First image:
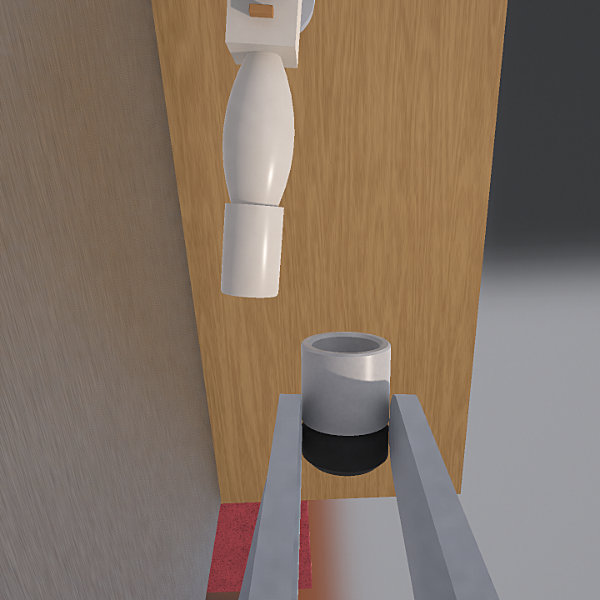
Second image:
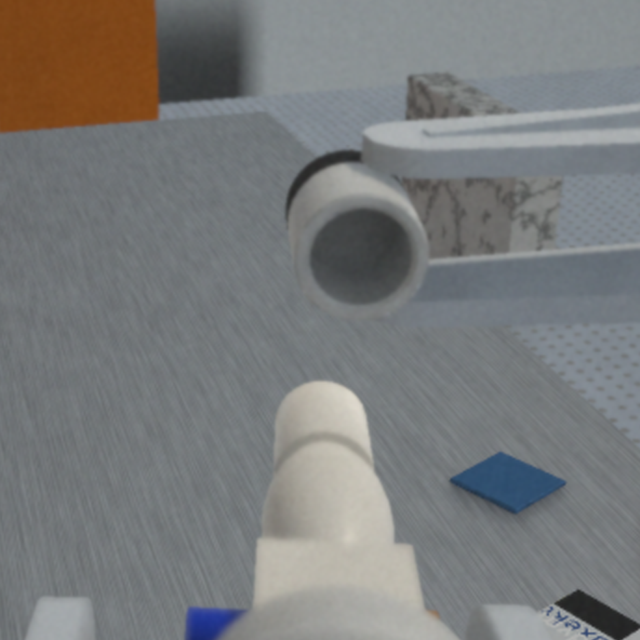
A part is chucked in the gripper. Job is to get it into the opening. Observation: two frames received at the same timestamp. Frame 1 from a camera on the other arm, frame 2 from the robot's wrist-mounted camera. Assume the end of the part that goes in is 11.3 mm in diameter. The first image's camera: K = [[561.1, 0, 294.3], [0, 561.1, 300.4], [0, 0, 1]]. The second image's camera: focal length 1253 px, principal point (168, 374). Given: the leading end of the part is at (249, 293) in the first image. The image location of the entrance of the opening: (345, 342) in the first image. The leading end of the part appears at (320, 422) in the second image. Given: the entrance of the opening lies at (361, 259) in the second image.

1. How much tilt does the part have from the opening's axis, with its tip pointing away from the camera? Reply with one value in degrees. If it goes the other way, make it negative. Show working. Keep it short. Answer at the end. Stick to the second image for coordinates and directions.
Tip at (320, 422)
30 mm back along its center line: (327, 529)
If it were straight, that would be at (342, 549)
The difference has a component of 22.1 px toward the camera
At about 8.28 px/mm, that's 22.1 / 8.28 = 2.7 mm
Its rear end leans asin(2.7 / 30) = 5° that way, so its tip points away from the camera
So: +5

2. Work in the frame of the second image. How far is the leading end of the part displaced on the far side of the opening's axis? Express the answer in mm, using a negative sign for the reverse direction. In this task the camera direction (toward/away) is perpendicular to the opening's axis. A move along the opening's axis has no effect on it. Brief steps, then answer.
The second image: tip at (320, 422), opening at (361, 259)
The first image: tip at (249, 293), opening at (345, 342)
Let g be the gap along the axis, d the offset away from the second image's camera, and s the offset to the right in the second image
s ≈ -9.6 mm
In the second image it looks 17.9 mm out along the axis: 0.34 g + 0.94 d + 0.08 s = 17.9
In the first image it looks 9.2 mm out along the axis: 0.96 g - 0.08 d - 0.25 s = 9.2
Solving: g = 8.5 mm, d = 16.8 mm
So: +16.8

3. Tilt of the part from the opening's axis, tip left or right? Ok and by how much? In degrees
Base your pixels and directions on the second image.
2° right
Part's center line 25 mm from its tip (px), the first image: (257, 163)
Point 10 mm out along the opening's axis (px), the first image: (346, 290)
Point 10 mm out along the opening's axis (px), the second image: (370, 286)
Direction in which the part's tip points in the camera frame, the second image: [0.09, -0.33, 0.94]
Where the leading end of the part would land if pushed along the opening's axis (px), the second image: (315, 393)
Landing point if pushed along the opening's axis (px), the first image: (250, 335)

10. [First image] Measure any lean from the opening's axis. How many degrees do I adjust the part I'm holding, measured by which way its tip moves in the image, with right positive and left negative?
5°

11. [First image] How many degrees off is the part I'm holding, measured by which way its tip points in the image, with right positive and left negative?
-5°

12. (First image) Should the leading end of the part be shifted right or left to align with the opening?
Right

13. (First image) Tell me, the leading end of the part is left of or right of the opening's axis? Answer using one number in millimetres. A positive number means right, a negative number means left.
-18.5

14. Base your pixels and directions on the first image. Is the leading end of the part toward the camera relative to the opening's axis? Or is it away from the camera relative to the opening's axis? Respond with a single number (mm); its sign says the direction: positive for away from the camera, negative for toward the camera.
+5.5

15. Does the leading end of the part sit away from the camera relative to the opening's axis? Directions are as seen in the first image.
Yes

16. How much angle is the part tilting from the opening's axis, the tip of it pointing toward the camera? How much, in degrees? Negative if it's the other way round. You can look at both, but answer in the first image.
+3

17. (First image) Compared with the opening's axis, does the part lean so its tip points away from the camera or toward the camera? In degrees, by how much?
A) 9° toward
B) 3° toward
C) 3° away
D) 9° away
B
